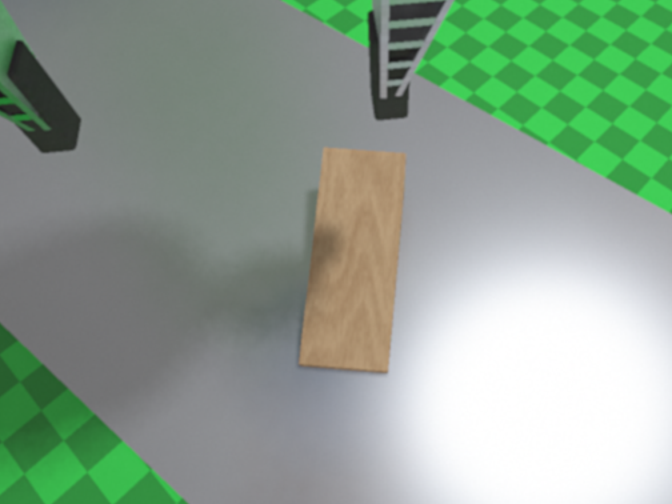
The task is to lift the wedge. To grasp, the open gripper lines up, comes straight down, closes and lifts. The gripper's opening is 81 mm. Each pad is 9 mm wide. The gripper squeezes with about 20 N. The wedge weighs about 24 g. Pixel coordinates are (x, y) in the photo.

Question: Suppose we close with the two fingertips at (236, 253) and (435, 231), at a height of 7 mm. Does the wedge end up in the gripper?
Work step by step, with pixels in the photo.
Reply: Way in: clear.
The fingers overlap it by 13 mm from their tips.
Width at the pads: 34 mm
Once gripped, the pads press on it about 10° from head-on.
Weight: about 24 g
Center of mass: (358, 237), 1 mm horizontally from the middle of where it's gripped
The pads can hold that.
Answer: Yes
